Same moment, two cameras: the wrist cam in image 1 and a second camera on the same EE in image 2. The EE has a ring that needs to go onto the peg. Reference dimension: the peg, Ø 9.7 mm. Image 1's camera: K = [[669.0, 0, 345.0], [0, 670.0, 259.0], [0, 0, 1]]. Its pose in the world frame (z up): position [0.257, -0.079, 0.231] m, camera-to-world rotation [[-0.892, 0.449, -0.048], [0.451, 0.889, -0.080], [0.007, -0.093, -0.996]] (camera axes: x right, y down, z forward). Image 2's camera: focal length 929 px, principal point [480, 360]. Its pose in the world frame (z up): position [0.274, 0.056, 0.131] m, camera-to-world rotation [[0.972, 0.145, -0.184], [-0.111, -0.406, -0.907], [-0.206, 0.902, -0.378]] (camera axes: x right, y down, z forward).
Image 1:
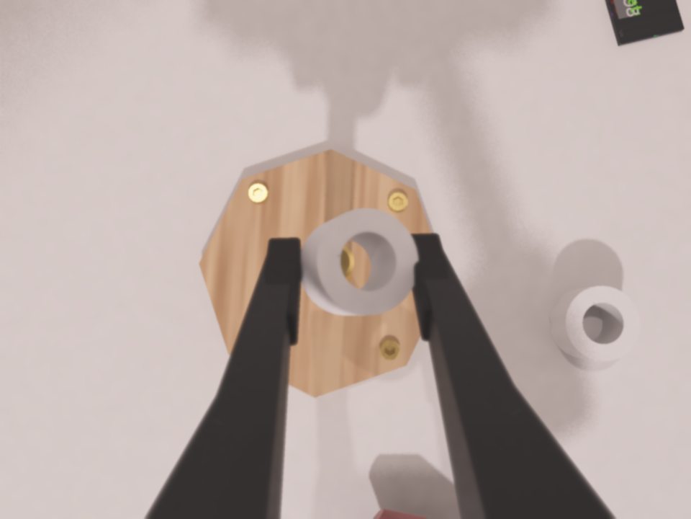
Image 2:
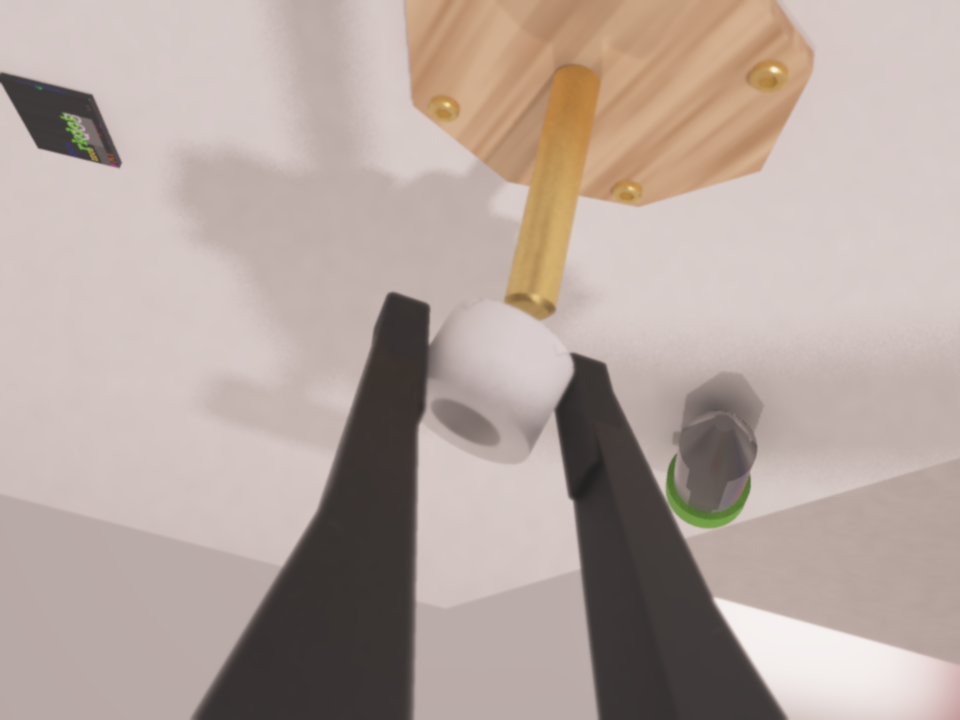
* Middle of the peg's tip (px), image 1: [335, 261]
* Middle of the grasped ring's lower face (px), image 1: [345, 266]
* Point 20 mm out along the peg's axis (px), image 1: [335, 253]
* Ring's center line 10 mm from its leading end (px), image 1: [358, 263]
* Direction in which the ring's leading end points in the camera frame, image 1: [-0.30, 0.08, 0.95]
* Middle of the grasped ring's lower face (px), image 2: [511, 343]
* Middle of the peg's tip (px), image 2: [528, 311]
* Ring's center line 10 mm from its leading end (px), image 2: [485, 388]
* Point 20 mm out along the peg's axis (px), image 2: [507, 413]
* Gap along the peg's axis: 8 mm
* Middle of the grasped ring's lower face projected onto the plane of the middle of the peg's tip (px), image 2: [520, 302]
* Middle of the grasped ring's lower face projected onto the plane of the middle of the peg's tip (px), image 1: [345, 269]
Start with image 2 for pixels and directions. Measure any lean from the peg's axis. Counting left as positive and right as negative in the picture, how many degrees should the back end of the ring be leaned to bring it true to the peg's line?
-16°
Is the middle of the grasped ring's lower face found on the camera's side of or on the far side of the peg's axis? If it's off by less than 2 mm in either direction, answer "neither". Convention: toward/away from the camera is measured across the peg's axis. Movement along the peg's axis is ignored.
Camera's side
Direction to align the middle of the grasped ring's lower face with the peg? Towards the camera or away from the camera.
Away
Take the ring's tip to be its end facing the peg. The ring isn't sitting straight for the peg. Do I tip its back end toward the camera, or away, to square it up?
Away
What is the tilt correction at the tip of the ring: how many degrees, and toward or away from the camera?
6° toward the camera
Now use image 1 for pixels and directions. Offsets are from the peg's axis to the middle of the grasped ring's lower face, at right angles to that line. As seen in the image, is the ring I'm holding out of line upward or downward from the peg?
downward
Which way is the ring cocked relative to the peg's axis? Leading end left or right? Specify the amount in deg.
17° left
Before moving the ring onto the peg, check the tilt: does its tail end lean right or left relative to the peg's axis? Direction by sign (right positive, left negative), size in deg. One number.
17
